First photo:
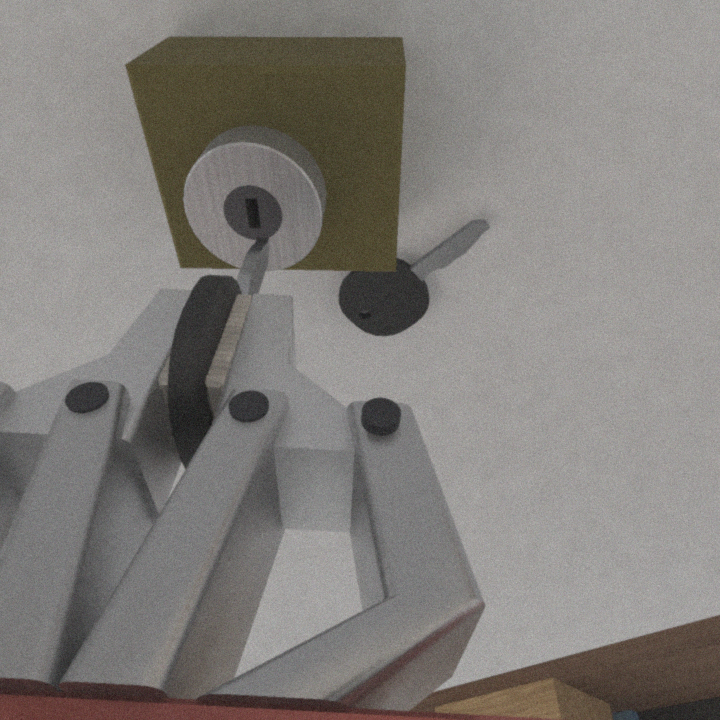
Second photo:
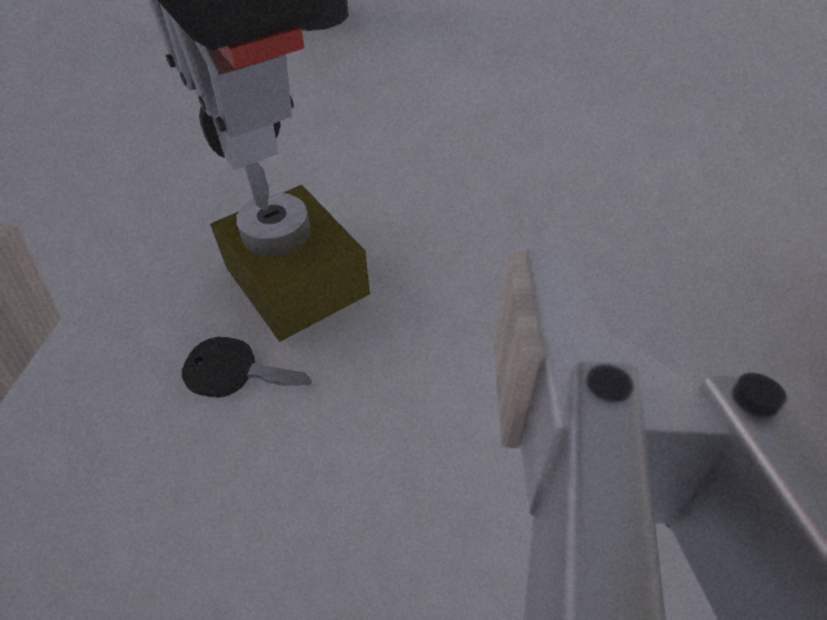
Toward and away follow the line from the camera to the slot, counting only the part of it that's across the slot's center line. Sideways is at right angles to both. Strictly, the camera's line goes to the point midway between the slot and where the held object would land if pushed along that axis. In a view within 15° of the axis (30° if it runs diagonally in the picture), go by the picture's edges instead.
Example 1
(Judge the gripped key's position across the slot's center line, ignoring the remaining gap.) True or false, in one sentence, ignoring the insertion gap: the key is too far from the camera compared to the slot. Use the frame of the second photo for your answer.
False, it is not too far from the camera.

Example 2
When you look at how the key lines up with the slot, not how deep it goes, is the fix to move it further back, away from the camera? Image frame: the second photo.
Yes

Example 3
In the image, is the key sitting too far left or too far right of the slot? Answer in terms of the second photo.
Left

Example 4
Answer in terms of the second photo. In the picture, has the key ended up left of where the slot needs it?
Yes
